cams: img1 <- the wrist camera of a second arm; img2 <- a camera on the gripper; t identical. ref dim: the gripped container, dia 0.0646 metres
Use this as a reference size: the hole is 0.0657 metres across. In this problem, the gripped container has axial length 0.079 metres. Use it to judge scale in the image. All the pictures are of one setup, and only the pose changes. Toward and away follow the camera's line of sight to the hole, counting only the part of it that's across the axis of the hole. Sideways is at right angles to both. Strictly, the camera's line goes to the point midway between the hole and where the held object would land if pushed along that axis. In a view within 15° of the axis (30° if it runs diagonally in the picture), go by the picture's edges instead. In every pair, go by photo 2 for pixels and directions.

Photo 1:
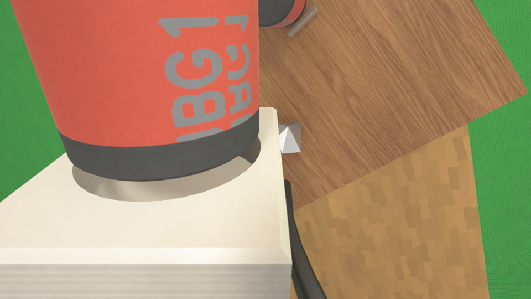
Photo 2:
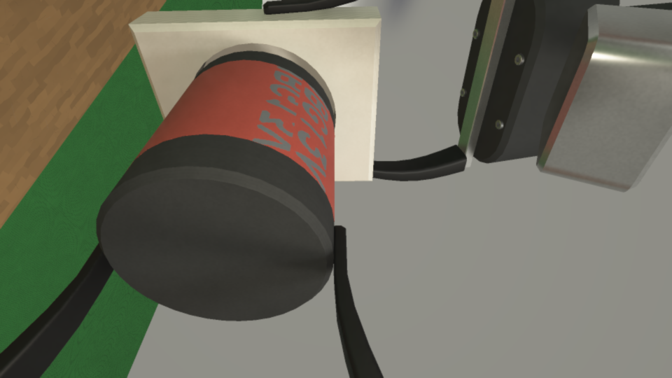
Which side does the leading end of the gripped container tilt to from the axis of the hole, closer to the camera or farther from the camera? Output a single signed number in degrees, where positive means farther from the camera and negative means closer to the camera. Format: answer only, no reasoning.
0
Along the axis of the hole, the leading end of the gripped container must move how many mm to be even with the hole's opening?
4.9 mm

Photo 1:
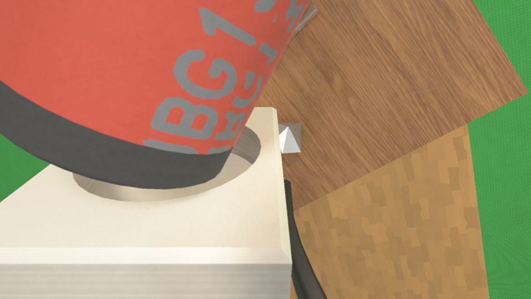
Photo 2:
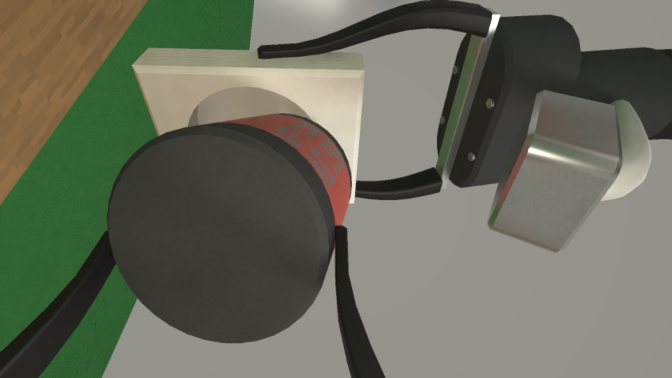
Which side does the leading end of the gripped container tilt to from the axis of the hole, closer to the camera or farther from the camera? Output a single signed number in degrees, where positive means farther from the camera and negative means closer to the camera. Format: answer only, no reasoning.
26
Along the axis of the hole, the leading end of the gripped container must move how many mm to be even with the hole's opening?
14.9 mm

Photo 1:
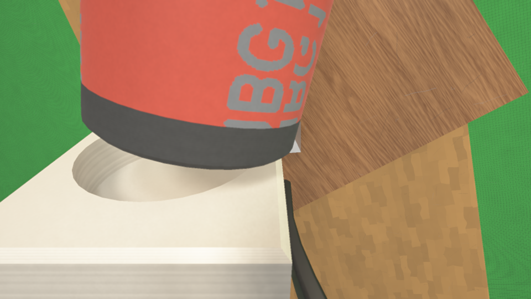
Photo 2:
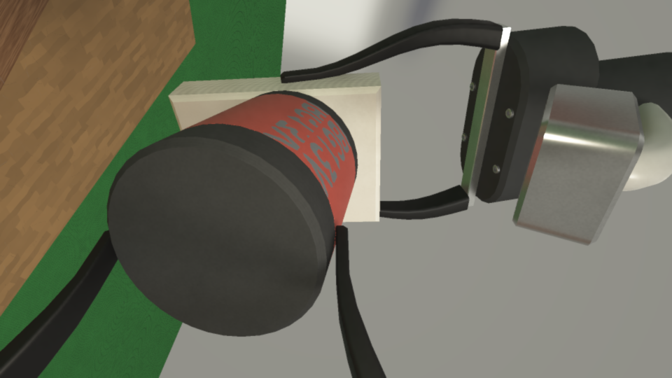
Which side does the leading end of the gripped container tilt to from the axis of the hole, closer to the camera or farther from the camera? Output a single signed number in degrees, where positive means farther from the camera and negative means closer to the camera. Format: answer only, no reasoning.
10
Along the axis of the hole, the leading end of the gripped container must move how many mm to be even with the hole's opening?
11.6 mm

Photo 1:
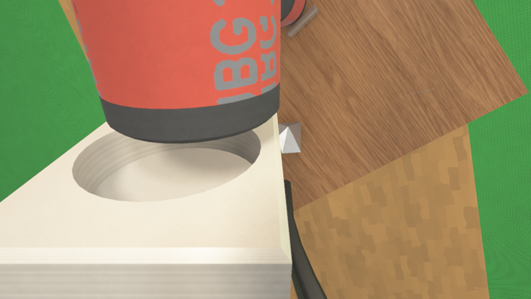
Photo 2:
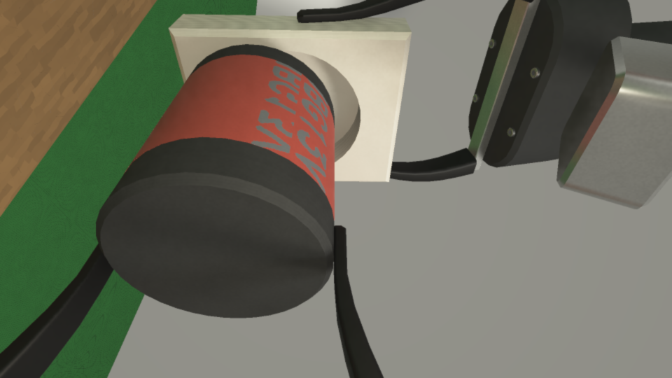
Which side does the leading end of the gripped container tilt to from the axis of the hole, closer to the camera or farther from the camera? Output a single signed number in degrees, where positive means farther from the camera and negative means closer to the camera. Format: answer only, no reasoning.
-1
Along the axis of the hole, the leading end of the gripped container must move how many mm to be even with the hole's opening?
10.6 mm

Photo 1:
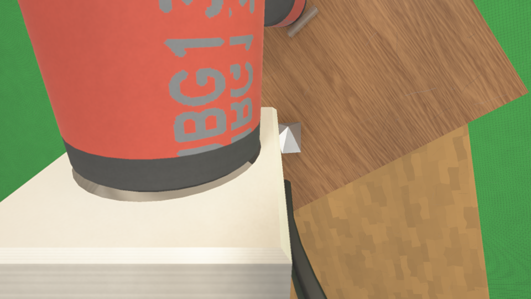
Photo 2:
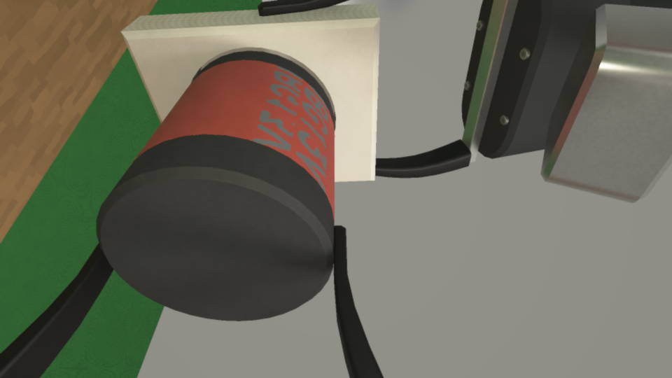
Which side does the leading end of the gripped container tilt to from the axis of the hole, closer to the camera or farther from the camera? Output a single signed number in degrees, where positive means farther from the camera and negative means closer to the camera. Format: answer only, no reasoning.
2
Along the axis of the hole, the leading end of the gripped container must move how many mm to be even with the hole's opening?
1.4 mm
